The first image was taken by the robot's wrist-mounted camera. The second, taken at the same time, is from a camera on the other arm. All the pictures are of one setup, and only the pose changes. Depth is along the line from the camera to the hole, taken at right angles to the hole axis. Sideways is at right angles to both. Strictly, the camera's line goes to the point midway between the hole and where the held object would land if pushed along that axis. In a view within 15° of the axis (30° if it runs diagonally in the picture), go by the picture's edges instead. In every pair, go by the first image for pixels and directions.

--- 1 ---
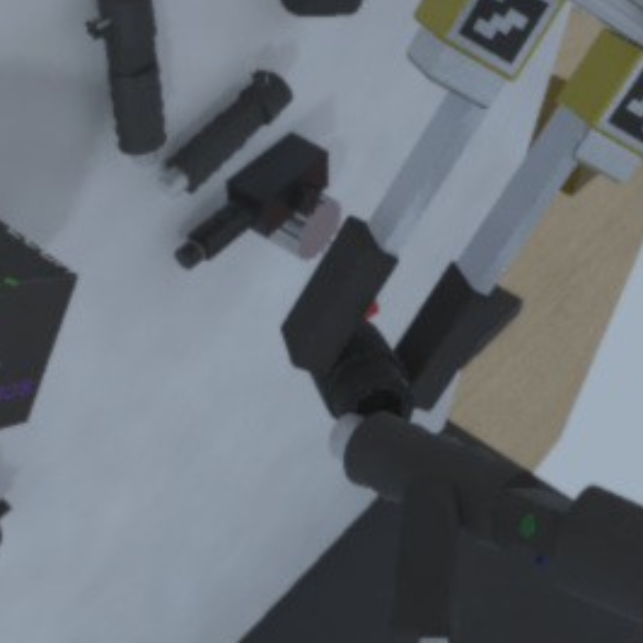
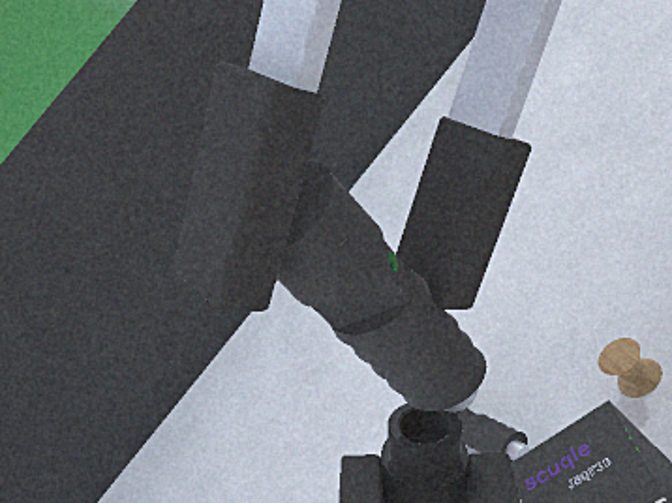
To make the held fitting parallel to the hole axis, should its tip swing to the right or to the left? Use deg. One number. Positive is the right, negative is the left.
31

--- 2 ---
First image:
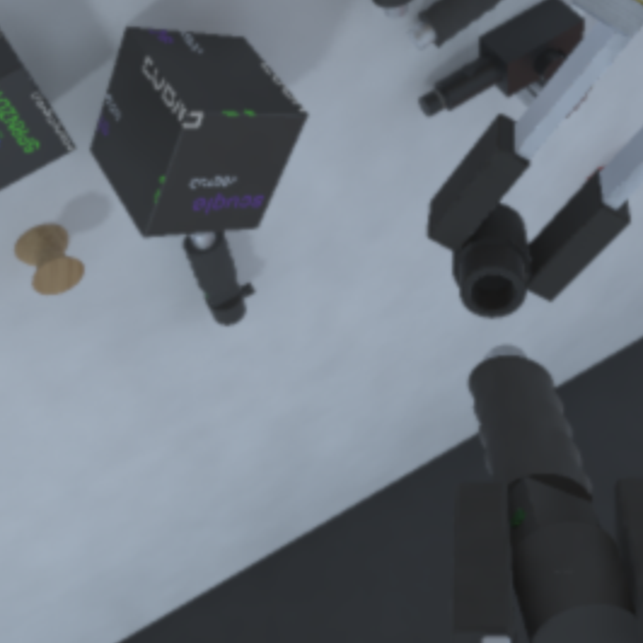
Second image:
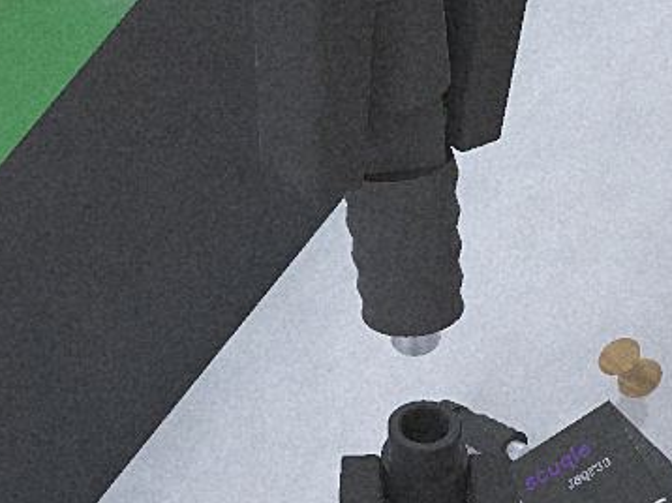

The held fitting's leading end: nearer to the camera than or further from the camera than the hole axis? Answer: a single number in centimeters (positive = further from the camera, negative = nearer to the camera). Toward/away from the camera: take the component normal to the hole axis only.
0.10

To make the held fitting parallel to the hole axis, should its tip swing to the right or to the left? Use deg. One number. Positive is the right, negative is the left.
8

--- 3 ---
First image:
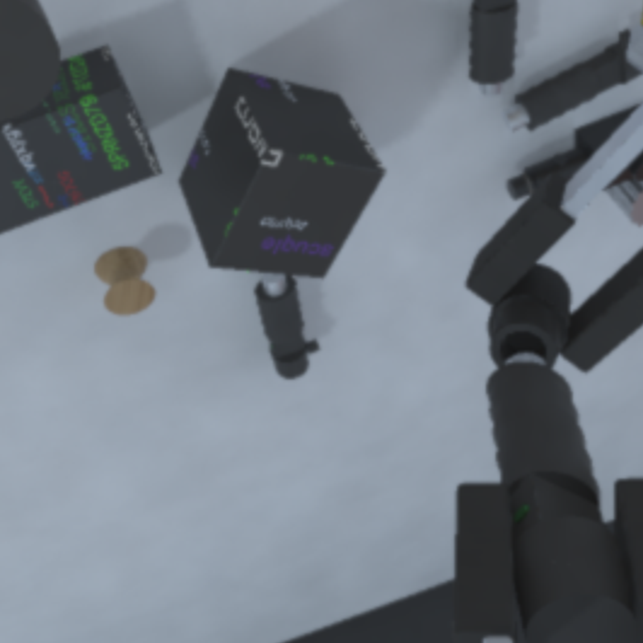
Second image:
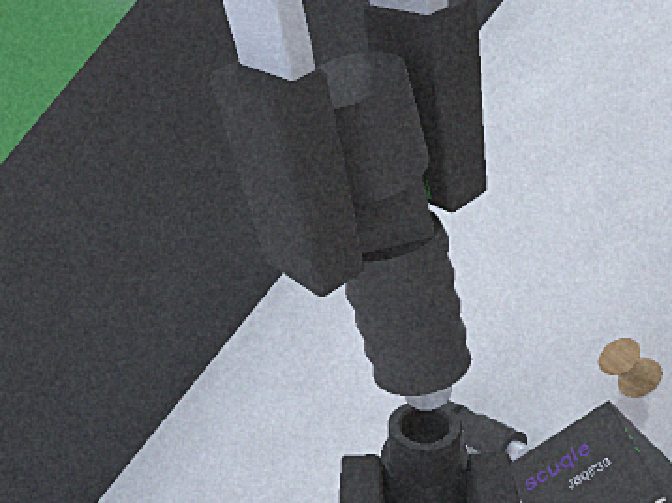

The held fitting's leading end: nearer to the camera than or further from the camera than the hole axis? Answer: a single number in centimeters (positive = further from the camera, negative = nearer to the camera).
-0.28

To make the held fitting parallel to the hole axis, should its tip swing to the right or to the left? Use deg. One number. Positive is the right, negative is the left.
13

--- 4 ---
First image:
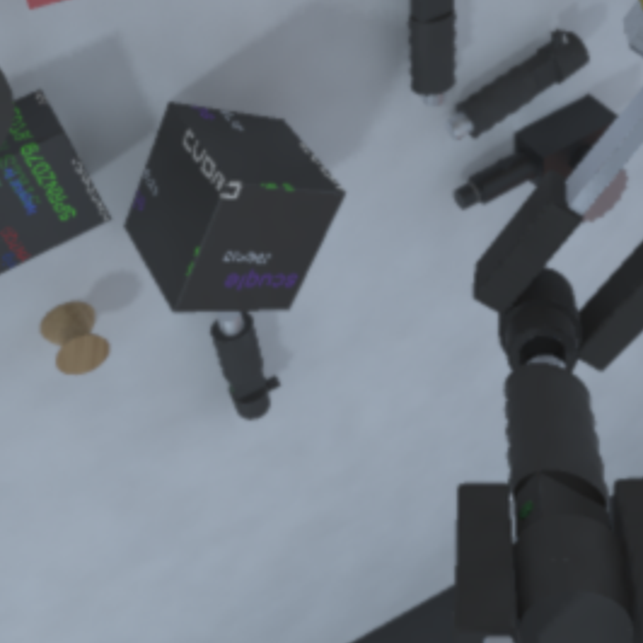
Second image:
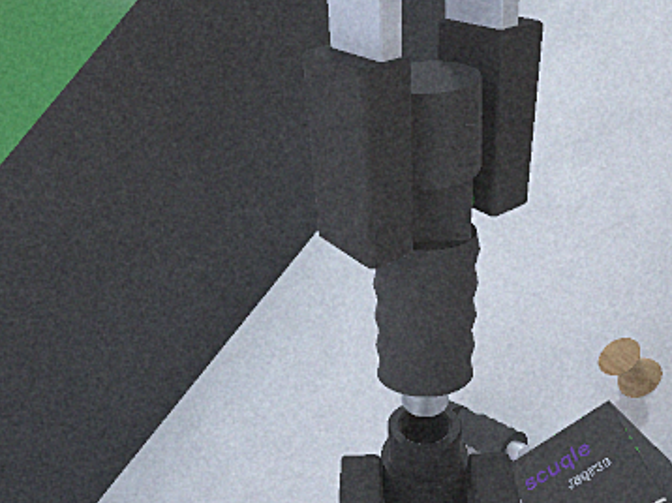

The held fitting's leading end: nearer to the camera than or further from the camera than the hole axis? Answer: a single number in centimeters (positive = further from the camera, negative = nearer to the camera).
0.00

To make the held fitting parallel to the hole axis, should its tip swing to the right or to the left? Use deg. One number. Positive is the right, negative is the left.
0

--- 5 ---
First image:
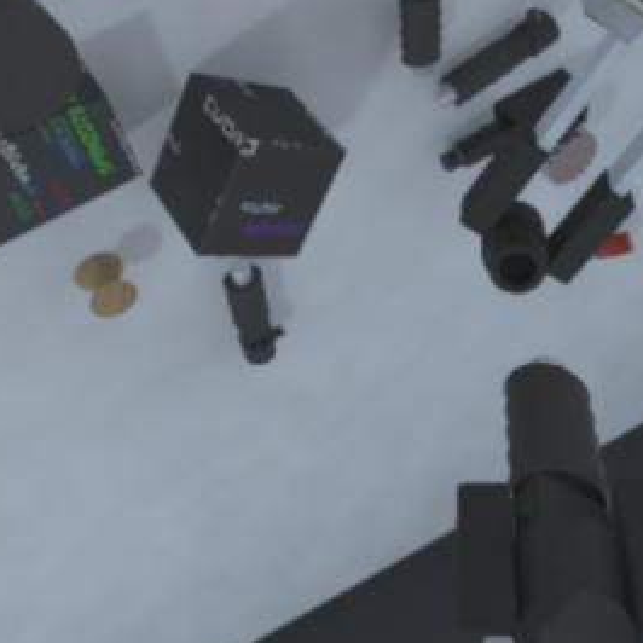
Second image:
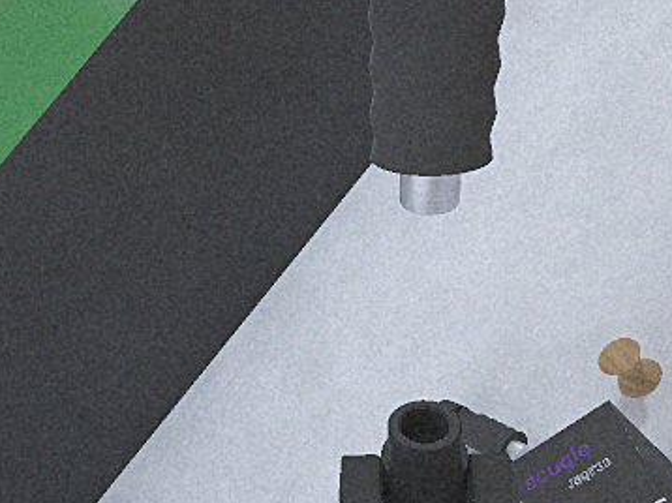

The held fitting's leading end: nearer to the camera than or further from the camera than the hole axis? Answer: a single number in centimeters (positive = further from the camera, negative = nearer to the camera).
-0.34

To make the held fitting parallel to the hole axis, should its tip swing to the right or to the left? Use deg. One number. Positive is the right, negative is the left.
-1

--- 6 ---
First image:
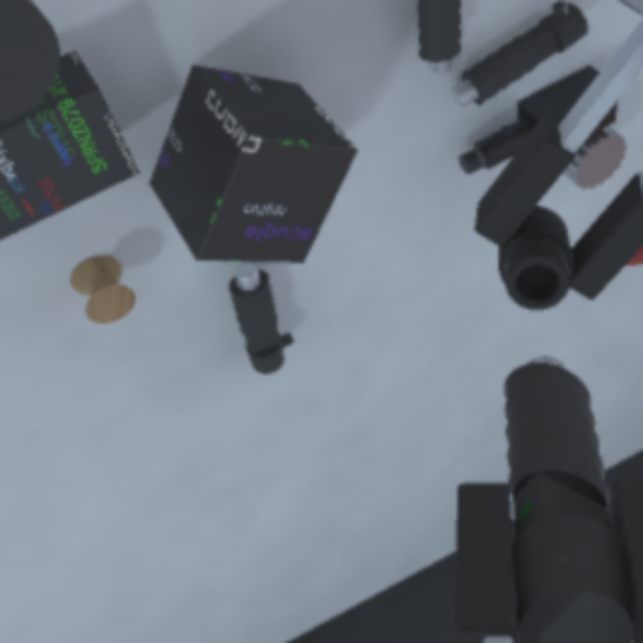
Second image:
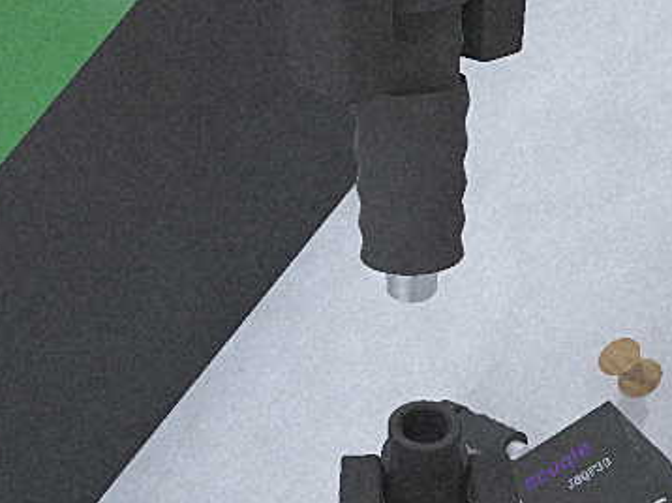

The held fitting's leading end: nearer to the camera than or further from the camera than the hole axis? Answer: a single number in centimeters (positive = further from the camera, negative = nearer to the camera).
0.39

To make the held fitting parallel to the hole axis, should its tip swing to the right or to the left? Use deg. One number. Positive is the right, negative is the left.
1
